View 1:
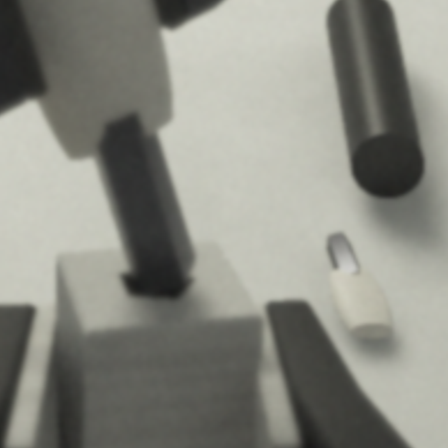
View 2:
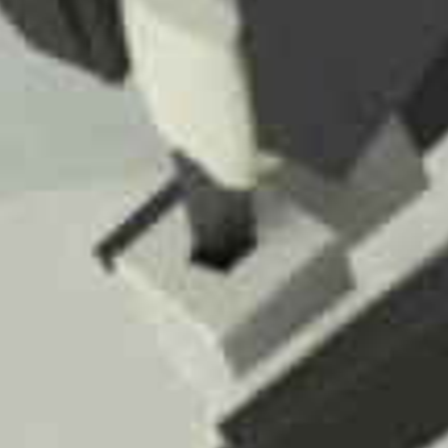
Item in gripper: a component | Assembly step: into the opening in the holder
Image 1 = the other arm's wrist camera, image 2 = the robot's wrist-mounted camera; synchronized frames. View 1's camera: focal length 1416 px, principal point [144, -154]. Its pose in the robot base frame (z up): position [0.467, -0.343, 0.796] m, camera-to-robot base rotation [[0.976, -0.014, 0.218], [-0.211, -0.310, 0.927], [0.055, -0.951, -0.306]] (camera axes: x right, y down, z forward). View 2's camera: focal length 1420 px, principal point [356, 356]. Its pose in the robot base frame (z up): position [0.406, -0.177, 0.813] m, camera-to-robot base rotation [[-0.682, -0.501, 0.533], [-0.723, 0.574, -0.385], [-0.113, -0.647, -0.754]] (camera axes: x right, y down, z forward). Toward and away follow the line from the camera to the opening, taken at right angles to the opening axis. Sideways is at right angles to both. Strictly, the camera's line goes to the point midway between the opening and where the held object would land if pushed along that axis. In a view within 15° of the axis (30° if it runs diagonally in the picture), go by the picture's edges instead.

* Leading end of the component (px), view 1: [165, 275]
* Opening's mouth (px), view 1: [155, 282]
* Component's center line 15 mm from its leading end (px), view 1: [121, 137]
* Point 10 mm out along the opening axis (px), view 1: [158, 185]
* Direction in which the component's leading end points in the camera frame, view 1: [0.28, 0.93, 0.22]
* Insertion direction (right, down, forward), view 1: [-0.02, 0.99, 0.17]
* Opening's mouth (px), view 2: [222, 244]
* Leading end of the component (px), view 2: [223, 227]
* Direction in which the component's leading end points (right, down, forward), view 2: [0.00, 0.37, 0.93]
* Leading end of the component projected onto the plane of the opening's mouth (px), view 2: [226, 234]
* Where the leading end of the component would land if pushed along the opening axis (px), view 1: [164, 287]
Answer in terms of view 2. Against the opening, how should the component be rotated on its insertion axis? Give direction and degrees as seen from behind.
Clockwise 6°
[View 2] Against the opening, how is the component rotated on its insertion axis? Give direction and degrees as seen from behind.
Anticlockwise 6°
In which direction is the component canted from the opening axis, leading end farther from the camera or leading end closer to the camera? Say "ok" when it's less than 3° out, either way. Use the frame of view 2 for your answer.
Farther
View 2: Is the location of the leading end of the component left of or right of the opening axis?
Right
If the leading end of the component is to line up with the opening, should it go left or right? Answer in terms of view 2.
Left
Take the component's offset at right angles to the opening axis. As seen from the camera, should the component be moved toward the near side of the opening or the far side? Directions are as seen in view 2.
near
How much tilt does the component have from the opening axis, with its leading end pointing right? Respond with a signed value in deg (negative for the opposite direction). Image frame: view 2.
-6
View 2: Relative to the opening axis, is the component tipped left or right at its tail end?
Right
